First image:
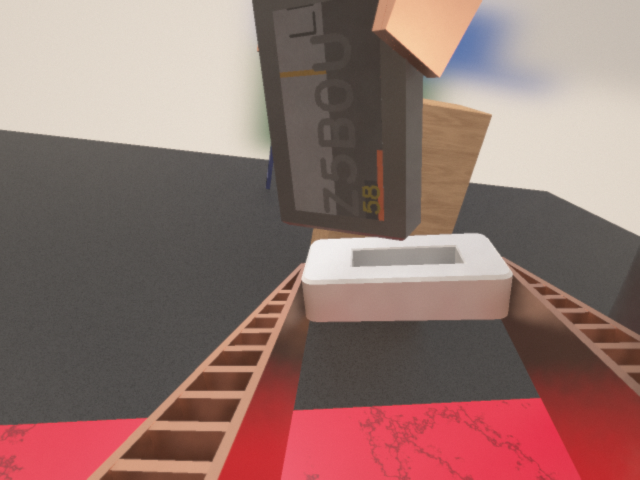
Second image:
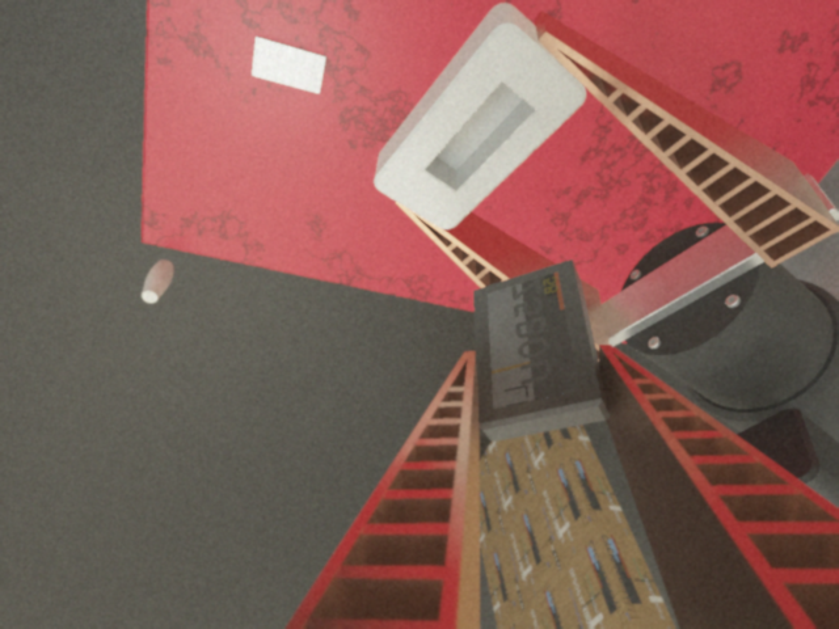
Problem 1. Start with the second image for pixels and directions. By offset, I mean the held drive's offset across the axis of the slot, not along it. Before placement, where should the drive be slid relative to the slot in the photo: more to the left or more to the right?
It should be slid more to the left.
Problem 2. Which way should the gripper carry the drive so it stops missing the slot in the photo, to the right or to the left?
It should carry it to the left.
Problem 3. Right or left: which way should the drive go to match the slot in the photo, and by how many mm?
Left, 11.7 mm
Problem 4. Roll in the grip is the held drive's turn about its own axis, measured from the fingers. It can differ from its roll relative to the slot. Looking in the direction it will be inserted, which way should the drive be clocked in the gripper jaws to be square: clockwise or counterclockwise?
Clockwise
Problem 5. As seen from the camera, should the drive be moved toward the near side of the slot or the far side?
near
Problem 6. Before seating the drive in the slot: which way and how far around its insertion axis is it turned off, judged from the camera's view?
clockwise 26°
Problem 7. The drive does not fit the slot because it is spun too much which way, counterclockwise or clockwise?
clockwise
